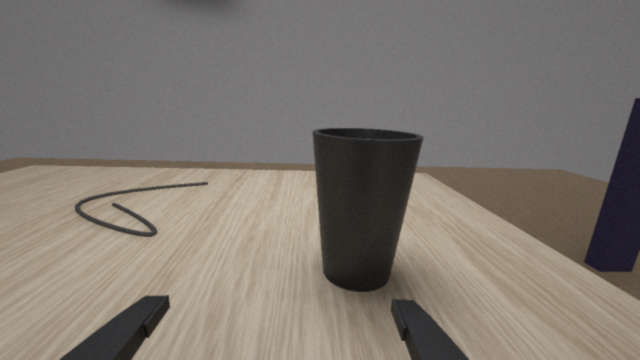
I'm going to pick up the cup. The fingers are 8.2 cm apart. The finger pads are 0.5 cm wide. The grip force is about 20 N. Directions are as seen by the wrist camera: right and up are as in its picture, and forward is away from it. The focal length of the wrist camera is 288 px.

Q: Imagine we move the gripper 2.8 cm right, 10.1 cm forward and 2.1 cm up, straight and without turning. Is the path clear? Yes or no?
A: No

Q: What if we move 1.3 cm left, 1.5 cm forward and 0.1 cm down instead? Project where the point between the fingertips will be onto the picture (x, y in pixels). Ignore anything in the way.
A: [254, 290]

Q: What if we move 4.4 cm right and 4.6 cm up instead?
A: [400, 177]

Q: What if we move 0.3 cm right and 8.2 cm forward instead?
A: [302, 249]

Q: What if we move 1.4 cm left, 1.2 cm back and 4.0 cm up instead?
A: [234, 198]

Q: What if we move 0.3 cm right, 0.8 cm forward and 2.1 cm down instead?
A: [290, 346]

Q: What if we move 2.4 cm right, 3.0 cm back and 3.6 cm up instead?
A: [356, 214]

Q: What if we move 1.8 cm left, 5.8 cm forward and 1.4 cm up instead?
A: [264, 234]
